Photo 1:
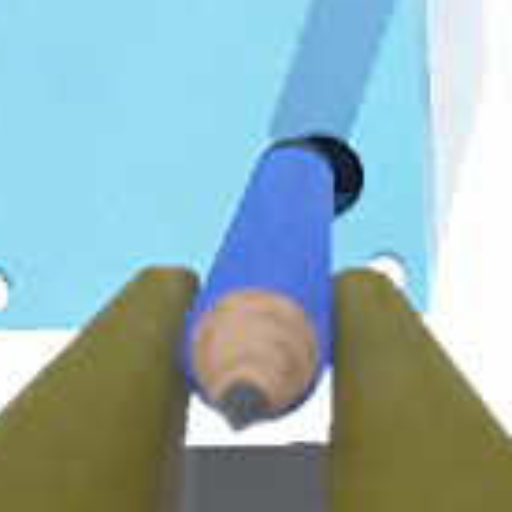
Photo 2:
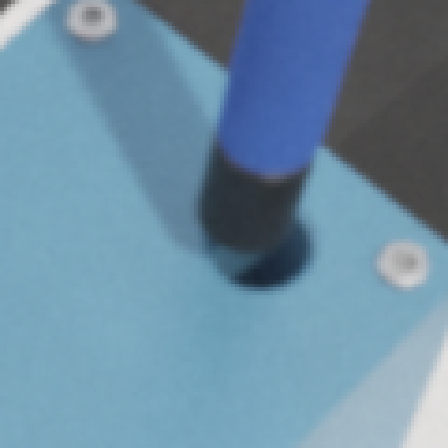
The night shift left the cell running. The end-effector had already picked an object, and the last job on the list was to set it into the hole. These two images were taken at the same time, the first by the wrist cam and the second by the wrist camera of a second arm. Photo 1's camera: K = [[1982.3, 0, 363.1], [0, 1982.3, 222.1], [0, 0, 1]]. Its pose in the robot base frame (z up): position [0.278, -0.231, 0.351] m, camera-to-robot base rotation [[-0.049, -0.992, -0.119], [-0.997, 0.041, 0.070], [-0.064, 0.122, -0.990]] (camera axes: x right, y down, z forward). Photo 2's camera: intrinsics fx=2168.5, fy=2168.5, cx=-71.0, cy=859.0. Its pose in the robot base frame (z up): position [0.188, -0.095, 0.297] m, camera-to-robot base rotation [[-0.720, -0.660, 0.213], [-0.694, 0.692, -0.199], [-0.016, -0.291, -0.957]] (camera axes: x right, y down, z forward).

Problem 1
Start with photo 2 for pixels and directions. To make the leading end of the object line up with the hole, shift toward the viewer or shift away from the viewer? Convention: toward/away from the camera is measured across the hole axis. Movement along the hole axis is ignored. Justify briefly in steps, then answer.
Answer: Leading end at (243, 217), hole at (259, 240)
Gap along the axis ≈ 6.4 mm
Pushed straight in, it lands at (236, 253)
Its miss has a component of 16.8 px toward the viewer
Scale that way ≈ 8.44 px/mm
Offset = 16.8 / 8.44 = 2.0 mm
Answer: away
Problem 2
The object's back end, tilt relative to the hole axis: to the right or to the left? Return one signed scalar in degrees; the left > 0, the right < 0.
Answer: -3
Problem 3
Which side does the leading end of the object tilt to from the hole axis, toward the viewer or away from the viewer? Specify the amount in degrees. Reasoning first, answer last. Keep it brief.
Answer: Leading end at (243, 217)
20 mm back along its center line: (282, 83)
If it were straight, that would be at (270, 92)
The difference has a component of 11.3 px away from the viewer
At about 9.28 px/mm, that's 11.3 / 9.28 = 1.2 mm
Its back end leans asin(1.2 / 20) = 3° that way, so its leading end points toward the viewer
Answer: toward, 3°
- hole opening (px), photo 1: (321, 178)
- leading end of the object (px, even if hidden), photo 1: (294, 177)
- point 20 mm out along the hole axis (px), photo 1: (306, 195)
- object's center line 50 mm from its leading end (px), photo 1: (282, 229)
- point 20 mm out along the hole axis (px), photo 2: (287, 121)
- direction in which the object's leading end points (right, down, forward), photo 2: [-0.04, 0.34, 0.94]
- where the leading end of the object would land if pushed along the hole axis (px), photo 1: (299, 172)
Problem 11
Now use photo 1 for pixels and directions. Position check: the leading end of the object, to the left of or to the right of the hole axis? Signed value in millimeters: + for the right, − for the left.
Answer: -2.8
